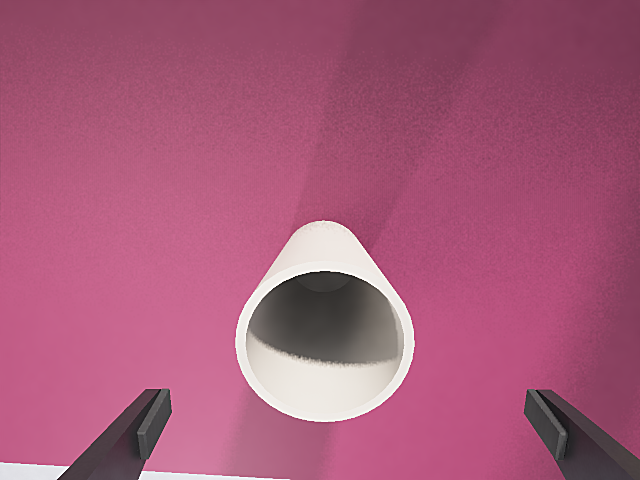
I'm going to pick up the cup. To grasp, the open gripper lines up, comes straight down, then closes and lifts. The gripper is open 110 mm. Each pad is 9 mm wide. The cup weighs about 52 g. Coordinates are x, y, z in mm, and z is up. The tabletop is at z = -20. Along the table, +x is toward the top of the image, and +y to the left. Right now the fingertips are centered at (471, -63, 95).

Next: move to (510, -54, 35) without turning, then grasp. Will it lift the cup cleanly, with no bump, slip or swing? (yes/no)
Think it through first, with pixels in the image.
Open fingertips: (186, 230) and (451, 230)
Their height above the table: 55 mm
Way in: clear.
The fingers overlap it by 41 mm from their tips.
They meet a corner or a slope.
That's too steep for friction to hold.
Answer: no

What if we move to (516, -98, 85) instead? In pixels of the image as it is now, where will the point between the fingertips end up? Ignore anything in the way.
(461, 253)

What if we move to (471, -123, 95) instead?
(541, 400)

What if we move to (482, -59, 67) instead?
(332, 326)

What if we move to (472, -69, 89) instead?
(364, 387)
